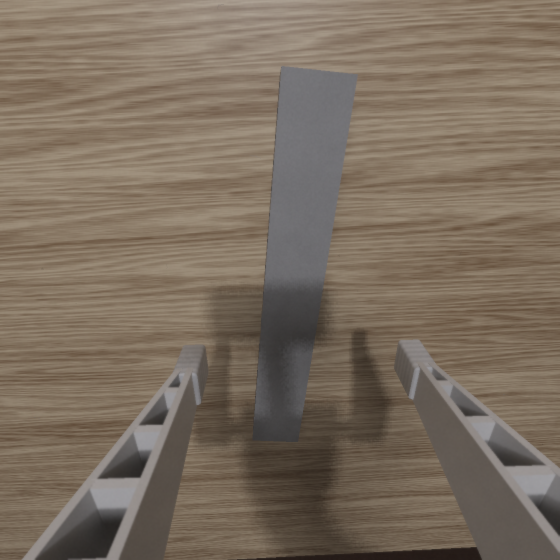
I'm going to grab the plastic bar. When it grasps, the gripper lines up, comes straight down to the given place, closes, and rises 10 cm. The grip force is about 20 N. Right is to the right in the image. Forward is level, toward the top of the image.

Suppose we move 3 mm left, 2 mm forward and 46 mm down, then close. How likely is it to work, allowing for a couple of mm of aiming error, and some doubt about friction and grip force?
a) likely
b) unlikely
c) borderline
c

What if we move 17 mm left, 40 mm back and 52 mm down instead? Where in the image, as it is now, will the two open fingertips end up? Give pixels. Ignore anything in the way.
[200, 356] and [324, 353]

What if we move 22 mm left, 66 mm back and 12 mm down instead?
[179, 451] and [322, 447]

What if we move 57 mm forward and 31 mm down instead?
[207, 186] and [390, 184]

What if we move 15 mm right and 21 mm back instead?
[249, 400] and [423, 396]
